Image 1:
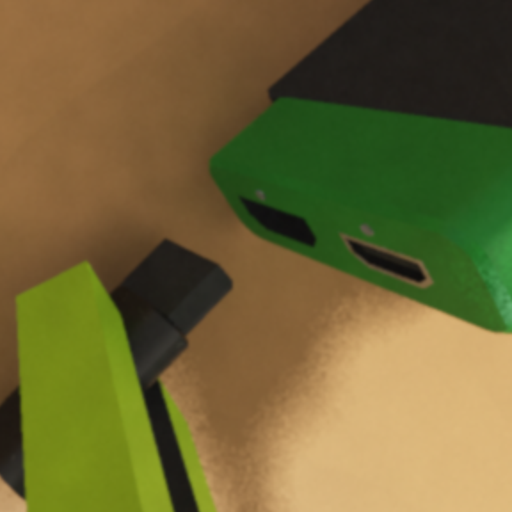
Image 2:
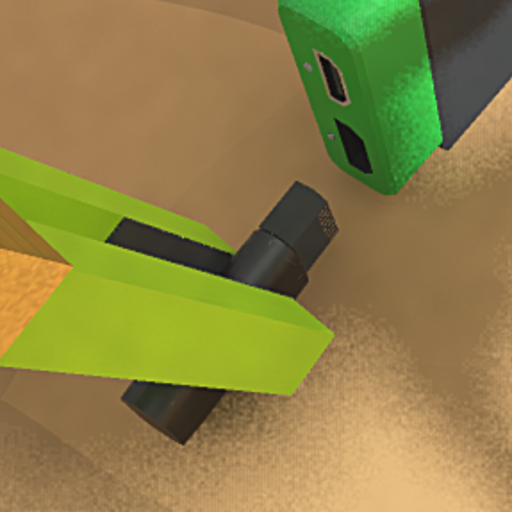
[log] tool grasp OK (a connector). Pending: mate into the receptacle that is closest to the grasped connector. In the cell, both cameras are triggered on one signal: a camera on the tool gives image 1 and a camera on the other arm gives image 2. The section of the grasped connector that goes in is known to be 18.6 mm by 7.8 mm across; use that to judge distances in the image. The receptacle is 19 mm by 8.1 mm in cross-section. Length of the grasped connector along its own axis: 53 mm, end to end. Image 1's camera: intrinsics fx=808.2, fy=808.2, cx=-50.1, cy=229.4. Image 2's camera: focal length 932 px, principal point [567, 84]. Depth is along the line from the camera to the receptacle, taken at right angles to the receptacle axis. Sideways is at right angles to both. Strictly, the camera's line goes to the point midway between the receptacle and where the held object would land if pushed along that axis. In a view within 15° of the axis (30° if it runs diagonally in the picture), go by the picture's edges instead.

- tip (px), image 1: [202, 263]
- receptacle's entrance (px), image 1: [279, 222]
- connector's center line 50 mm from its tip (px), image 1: [14, 454]
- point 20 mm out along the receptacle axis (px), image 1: [196, 294]
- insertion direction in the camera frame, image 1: [0.76, -0.65, 0.04]
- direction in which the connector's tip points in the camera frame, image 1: [0.70, -0.71, 0.01]
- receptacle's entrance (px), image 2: [354, 149]
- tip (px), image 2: [319, 208]
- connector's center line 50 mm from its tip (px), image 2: [164, 406]
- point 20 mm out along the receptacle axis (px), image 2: [294, 214]
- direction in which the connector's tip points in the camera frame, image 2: [0.46, -0.70, 0.54]
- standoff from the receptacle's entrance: 13.9 mm
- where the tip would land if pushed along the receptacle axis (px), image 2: [360, 164]
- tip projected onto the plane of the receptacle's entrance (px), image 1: [257, 215]
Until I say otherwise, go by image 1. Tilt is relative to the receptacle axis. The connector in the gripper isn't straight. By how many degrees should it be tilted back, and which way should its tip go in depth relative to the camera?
3°, tip away from the camera
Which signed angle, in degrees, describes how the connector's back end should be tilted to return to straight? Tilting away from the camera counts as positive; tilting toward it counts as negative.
-3°
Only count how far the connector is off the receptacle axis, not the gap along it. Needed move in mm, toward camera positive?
5.3 mm
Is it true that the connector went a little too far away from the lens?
Yes
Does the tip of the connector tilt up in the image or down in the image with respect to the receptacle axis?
up
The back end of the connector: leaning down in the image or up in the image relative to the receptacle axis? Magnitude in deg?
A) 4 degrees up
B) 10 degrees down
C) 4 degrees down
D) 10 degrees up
C
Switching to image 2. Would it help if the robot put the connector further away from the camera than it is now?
No
